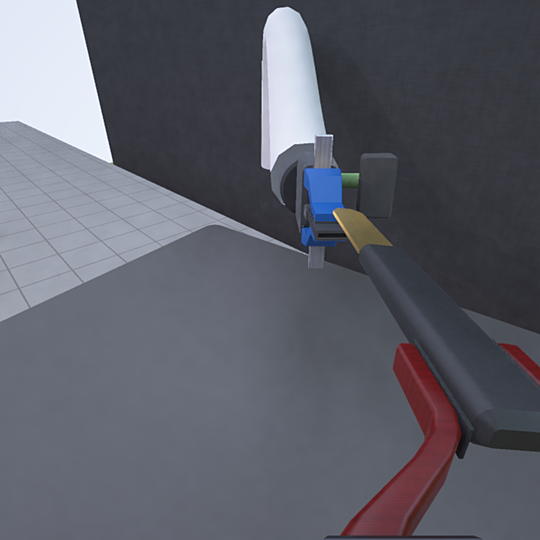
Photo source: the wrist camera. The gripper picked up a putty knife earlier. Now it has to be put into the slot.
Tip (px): (344, 209)
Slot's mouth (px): (332, 235)
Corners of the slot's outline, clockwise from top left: (318, 233), (347, 233), (347, 237), (318, 237)
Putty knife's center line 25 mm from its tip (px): (355, 223)
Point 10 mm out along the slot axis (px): (336, 242)
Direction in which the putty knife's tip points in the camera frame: [0.00, -0.41, 0.91]
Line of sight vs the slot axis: 22°
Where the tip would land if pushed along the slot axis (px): (344, 209)
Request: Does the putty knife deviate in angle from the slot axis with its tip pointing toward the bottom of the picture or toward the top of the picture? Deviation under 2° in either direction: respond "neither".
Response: neither
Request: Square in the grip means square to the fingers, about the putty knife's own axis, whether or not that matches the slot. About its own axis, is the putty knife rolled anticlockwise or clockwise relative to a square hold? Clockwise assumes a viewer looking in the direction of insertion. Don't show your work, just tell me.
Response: Clockwise
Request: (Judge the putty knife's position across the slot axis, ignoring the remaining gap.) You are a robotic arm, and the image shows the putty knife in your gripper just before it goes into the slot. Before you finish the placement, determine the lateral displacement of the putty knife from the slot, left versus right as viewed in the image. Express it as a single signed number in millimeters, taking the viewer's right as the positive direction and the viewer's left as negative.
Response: +4.9 mm
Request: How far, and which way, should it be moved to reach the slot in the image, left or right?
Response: 4.9 mm left
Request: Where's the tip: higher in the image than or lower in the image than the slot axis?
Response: Higher
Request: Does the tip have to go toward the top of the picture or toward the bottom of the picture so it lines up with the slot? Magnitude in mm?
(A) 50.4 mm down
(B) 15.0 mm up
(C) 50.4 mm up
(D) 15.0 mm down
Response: D
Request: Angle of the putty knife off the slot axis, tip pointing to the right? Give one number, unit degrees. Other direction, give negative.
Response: 0
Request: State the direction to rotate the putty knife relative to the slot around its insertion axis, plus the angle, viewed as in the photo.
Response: counterclockwise, 6°
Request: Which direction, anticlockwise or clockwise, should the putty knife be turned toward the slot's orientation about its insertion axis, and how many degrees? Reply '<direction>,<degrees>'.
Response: anticlockwise,6
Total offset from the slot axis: 15.8 mm
